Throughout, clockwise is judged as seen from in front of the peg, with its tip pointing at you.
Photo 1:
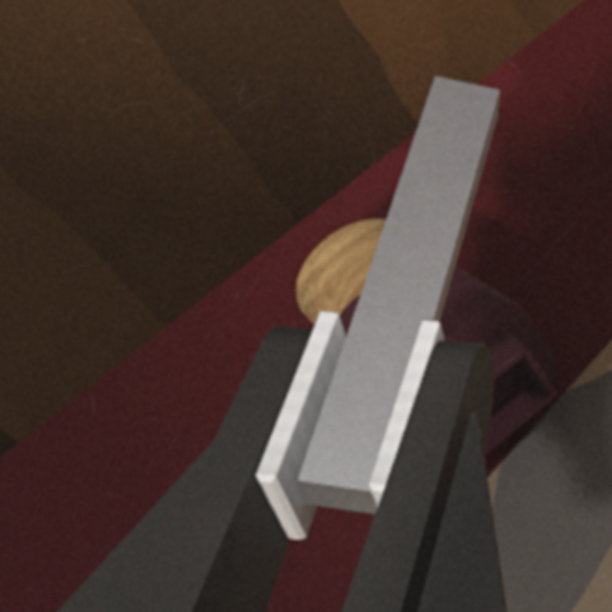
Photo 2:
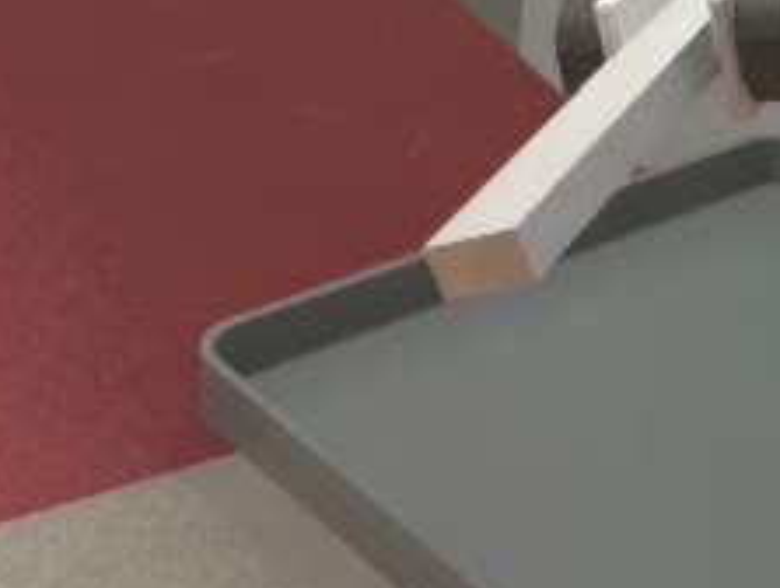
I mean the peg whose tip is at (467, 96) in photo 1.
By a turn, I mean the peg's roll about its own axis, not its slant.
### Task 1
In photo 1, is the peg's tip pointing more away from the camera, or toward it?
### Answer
Away
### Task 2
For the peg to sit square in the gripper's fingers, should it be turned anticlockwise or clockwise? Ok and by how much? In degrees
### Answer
Clockwise, 10°
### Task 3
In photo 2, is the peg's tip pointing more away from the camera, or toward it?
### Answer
Toward
